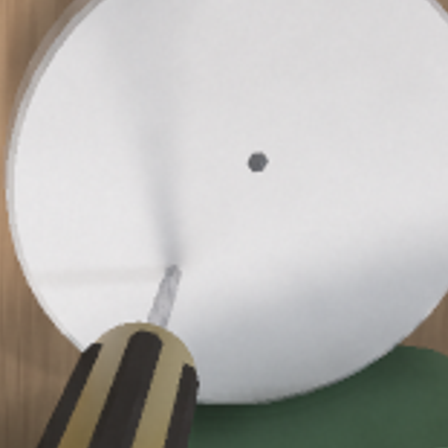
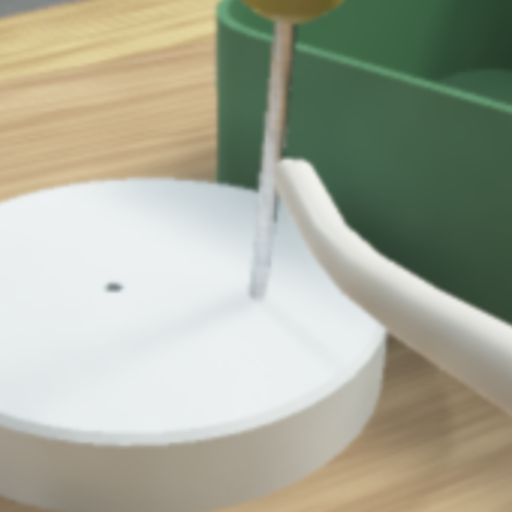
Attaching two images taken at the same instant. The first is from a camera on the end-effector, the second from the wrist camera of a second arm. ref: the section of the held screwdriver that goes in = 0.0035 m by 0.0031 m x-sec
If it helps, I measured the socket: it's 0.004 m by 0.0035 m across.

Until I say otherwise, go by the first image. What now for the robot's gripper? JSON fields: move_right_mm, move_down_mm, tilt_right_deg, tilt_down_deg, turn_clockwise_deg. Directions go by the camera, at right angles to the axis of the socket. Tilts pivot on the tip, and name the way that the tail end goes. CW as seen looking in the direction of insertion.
{"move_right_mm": 14.5, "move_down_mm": -22.1, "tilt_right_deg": 13, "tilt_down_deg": 3, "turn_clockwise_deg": 2}
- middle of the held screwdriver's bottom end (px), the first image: [173, 273]
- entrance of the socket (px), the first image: [257, 162]
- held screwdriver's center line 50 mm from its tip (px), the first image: [147, 350]
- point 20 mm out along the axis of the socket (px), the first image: [281, 188]
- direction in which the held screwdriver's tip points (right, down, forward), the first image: [0.26, -0.29, 0.92]
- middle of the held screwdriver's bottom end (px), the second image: [257, 294]
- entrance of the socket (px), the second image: [113, 287]
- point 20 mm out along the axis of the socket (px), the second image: [110, 189]
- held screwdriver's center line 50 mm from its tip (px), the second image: [283, 60]
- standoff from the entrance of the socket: 0.5 mm
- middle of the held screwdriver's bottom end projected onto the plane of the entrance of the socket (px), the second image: [257, 296]
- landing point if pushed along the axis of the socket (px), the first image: [172, 273]

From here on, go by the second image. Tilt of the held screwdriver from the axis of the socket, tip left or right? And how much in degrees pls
left, 2.9°

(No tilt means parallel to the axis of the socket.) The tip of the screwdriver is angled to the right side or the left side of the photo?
It is angled to the left side.
